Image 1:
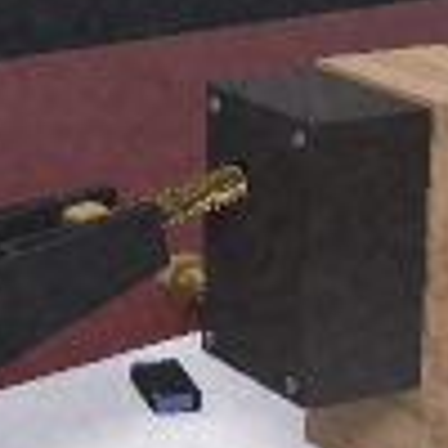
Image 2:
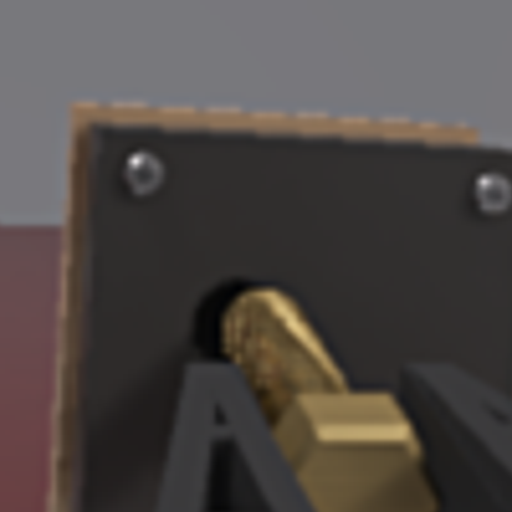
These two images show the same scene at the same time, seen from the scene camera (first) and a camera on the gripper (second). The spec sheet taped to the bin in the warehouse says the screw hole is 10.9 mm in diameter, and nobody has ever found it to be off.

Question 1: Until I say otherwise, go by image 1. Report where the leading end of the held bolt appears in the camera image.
x=237, y=181
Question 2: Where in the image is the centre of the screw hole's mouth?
x=238, y=179
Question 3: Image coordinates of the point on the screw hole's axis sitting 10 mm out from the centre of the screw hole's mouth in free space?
x=206, y=183
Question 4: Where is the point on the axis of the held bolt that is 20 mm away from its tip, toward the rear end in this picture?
x=176, y=204
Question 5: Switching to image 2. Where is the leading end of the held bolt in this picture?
x=262, y=328
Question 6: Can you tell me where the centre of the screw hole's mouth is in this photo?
x=236, y=328
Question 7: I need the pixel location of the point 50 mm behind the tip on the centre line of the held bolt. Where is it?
x=351, y=498
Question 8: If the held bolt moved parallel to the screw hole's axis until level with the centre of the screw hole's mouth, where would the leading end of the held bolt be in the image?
x=260, y=326
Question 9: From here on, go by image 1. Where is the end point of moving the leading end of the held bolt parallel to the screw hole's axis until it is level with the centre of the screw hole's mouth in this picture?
x=243, y=180
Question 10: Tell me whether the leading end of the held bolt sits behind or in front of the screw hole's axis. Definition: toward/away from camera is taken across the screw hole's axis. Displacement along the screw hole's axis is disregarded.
in front
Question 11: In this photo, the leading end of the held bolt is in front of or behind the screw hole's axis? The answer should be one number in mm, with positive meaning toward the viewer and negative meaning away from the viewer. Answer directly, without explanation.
+3
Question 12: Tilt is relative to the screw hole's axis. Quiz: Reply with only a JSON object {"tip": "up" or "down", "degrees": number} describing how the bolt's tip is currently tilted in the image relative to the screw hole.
{"tip": "up", "degrees": 10.9}
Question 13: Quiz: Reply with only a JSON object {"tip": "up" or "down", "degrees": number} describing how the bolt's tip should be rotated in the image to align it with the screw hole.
{"tip": "down", "degrees": 10.9}
